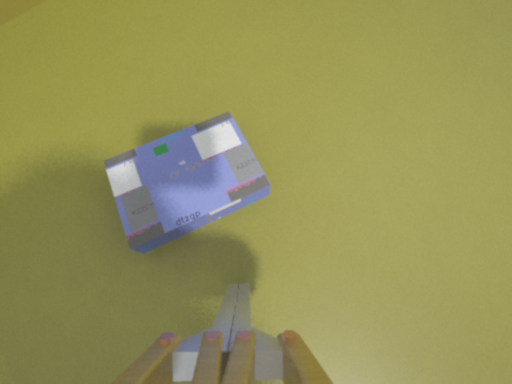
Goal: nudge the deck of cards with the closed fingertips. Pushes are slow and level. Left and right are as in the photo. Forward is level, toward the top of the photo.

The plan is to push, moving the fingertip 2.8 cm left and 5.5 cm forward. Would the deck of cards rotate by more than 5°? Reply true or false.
false

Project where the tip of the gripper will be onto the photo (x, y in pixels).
(196, 195)

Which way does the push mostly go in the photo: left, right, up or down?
up

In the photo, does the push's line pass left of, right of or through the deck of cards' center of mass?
Through it
